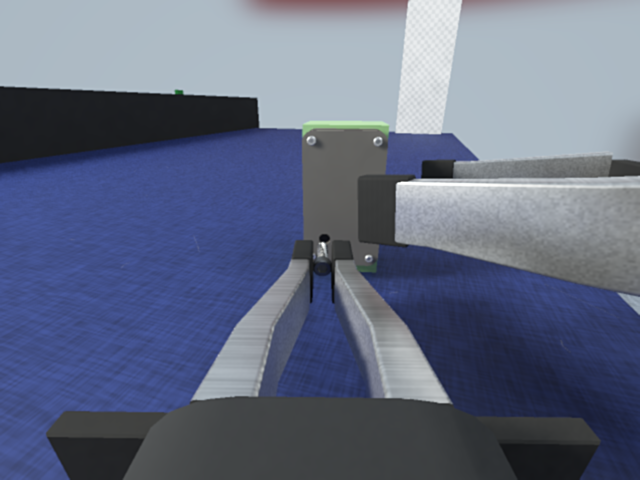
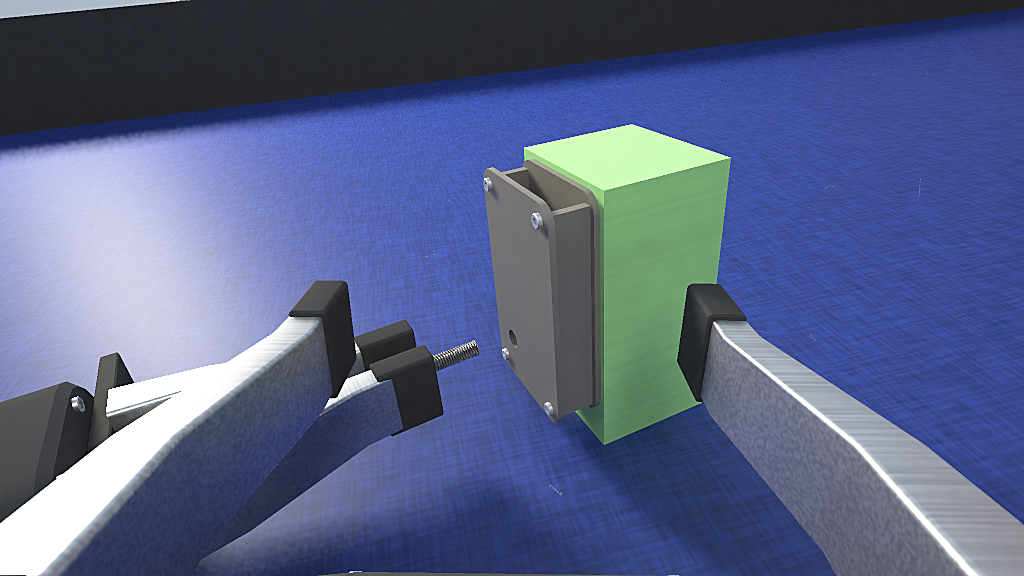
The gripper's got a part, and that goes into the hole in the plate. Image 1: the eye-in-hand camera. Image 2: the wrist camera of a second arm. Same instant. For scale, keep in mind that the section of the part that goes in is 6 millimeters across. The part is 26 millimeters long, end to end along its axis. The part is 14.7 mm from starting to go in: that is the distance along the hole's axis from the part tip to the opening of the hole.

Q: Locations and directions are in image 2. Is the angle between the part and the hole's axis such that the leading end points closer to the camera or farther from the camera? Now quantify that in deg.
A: 3.5° farther
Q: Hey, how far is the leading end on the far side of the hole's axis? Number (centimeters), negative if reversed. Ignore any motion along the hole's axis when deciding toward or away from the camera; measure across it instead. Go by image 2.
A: -0.08
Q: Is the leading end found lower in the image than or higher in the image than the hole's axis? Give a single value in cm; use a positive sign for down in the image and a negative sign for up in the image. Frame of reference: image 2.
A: -0.12
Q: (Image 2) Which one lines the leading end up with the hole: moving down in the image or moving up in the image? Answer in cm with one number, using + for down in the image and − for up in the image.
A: 0.12
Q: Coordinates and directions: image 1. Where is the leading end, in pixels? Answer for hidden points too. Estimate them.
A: (322, 246)
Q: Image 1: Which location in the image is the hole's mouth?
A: (324, 239)
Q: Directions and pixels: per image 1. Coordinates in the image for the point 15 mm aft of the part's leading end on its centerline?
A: (322, 258)
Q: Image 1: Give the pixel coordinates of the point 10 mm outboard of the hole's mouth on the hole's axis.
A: (323, 245)
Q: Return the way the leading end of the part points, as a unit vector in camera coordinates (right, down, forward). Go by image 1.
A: [0.01, -0.40, 0.92]
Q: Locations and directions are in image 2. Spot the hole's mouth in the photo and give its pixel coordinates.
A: (513, 338)
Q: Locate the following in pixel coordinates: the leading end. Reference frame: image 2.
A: (476, 347)
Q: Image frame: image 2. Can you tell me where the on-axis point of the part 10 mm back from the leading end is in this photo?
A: (451, 357)
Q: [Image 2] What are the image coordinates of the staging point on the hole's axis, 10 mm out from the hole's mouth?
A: (488, 346)
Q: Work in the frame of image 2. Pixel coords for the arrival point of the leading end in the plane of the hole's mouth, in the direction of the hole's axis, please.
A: (512, 335)
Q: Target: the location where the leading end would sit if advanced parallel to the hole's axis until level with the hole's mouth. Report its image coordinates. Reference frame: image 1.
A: (324, 236)
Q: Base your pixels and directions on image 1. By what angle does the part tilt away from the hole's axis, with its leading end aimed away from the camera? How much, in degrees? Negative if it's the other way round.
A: 0.8
